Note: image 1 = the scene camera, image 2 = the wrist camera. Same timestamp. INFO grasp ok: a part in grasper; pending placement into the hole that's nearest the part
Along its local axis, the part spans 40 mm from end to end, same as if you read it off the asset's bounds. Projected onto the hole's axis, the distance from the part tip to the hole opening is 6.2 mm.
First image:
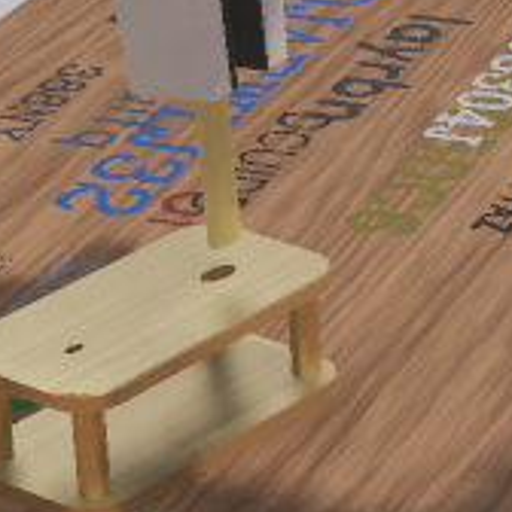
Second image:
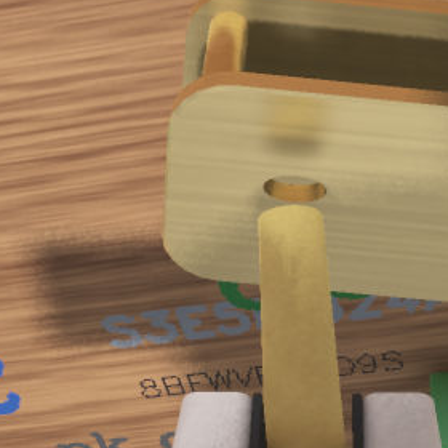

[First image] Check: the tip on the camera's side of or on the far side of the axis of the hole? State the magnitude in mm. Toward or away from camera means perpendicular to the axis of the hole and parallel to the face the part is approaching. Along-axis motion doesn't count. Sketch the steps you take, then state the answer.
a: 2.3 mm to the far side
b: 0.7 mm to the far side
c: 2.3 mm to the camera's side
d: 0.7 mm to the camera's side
The first image: tip at (224, 238), hole at (218, 273)
The second image: tip at (290, 218), hole at (294, 189)
Let g be the gap along the axis, d the offset away from the first image's camera, and s the offset to the right in the first image
s ≈ 1.4 mm
In the first image it looks 5.4 mm out along the axis: 0.91 g + 0.42 d = 5.4
In the second image it looks -0.3 mm across the axis (right is positive): -0.78 d - 0.62 s = -0.3
Solving: g = 6.3 mm, d = -0.7 mm
Answer: d

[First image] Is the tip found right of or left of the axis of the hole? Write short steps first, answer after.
Tip at (224, 238), hole at (218, 273)
Gap along the axis ≈ 6.2 mm
Pushed straight in, it lands at (227, 274)
Its miss has a component of 8.6 px right
Scale that way ≈ 6.33 px/mm
Offset = 8.6 / 6.33 = 1.4 mm
Answer: Right

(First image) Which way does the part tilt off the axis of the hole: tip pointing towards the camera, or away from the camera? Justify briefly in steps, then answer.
Tip at (224, 238)
20 mm back along its center line: (213, 125)
If it were straight, that would be at (217, 121)
The difference has a component of 3.5 px towards the camera
At about 2.47 px/mm, that's 3.5 / 2.47 = 1.4 mm
Its back end leans asin(1.4 / 20) = 4° that way, so its tip points away from the camera
Answer: Away

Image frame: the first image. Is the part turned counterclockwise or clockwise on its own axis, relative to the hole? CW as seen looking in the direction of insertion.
Counterclockwise

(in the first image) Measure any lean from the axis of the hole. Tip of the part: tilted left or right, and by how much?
Right by 2°

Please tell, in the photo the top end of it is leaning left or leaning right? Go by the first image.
left
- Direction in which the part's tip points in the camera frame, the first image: [0.03, 0.85, 0.53]
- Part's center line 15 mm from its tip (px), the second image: (297, 323)
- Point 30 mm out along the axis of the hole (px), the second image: (286, 410)
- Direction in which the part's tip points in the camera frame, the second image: [-0.06, -0.50, 0.86]
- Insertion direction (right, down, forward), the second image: [0.02, -0.52, 0.86]
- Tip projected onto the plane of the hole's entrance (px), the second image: (292, 179)

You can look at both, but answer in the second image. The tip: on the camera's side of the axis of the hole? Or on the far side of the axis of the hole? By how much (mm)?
1.5 mm to the camera's side

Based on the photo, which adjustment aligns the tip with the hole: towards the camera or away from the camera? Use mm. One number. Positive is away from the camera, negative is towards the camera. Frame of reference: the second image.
1.5
